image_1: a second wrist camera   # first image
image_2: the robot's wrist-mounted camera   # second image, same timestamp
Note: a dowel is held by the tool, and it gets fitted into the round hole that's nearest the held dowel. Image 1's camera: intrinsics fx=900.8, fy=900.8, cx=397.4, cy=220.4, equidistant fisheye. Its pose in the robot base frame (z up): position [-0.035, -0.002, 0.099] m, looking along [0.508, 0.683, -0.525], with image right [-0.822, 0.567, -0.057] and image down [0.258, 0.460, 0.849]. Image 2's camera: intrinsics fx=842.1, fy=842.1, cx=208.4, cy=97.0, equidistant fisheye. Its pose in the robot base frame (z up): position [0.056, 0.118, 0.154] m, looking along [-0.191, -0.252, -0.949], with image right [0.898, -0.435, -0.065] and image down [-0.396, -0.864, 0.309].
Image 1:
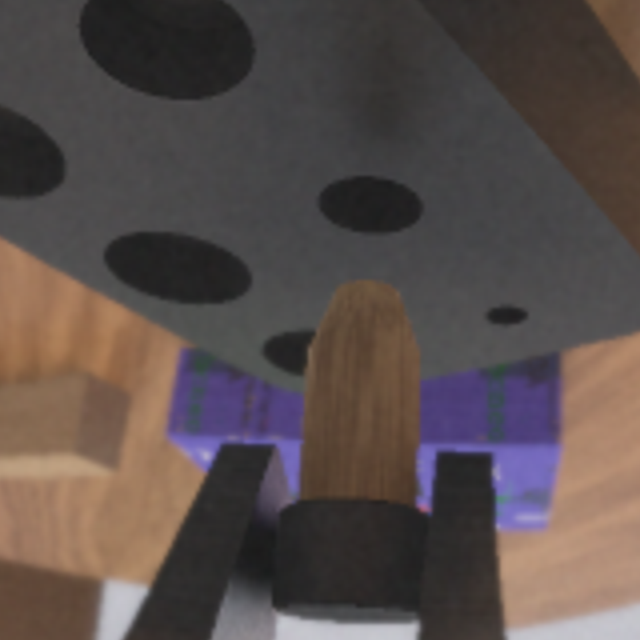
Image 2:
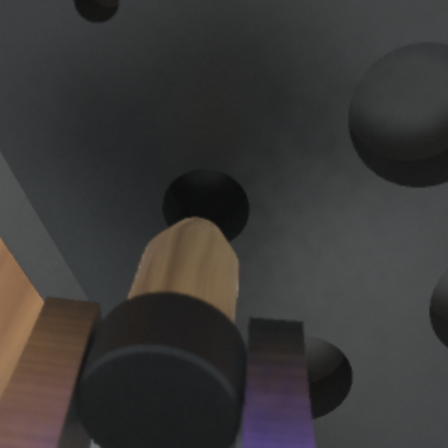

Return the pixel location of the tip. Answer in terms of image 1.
(367, 295)
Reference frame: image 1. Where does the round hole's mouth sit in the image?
(370, 206)
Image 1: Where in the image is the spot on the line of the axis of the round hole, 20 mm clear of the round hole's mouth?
(357, 354)
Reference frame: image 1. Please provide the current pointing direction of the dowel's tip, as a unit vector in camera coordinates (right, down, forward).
[0.03, -0.85, 0.53]
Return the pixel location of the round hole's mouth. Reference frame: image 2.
(205, 209)
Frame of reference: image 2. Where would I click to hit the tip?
(196, 242)
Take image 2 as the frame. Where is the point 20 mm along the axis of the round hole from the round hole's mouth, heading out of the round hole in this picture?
(195, 275)
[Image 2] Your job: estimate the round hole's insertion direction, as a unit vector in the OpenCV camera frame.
[0.06, -0.31, 0.95]
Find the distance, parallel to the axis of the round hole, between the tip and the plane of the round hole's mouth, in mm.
12.2 mm
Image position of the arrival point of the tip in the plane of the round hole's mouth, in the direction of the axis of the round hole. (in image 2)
(202, 205)
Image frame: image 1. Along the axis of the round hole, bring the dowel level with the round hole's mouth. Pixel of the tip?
(374, 209)
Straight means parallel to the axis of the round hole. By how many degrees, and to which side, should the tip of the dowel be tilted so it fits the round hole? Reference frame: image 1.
2° to the right
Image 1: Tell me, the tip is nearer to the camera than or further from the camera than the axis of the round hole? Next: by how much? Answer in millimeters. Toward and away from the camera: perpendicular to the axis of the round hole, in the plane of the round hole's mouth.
Further, 0.5 mm
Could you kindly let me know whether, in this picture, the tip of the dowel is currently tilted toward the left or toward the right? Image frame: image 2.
The tip is tilted toward the right.
